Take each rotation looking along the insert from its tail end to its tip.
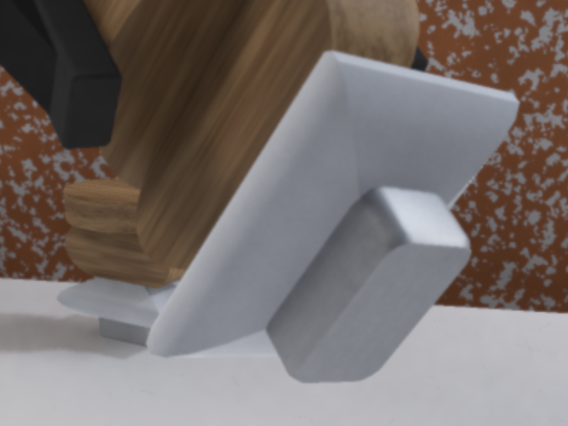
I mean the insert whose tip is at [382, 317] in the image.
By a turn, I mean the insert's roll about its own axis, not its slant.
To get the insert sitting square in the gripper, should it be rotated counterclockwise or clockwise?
clockwise
